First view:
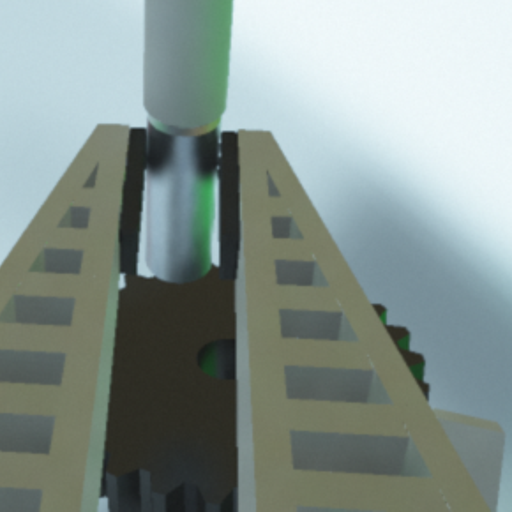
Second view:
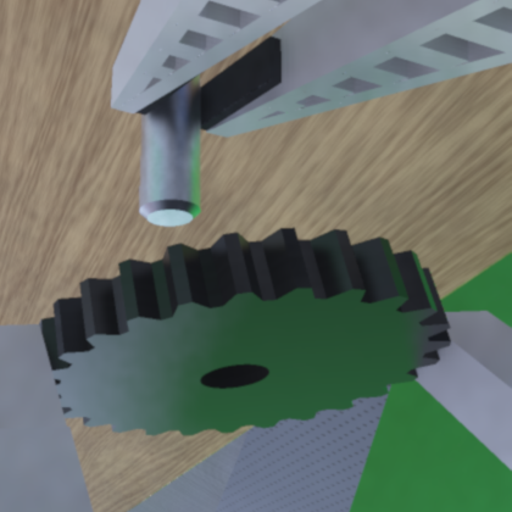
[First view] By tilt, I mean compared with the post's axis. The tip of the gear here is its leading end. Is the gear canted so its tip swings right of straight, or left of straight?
Left
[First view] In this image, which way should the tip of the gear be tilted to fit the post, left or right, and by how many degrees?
Right, 4 degrees
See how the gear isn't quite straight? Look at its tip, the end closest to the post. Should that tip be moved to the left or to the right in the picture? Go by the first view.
Right
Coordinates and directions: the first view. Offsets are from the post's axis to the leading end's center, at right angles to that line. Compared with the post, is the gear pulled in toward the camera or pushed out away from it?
Pulled in
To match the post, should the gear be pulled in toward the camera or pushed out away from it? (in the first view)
Pushed out
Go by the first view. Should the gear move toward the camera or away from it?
away
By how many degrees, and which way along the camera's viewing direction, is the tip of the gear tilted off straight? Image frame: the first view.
12° away from the camera
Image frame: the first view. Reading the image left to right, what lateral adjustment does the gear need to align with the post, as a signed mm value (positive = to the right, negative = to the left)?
-8.2 mm
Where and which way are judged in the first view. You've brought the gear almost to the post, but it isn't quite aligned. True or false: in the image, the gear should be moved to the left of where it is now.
True
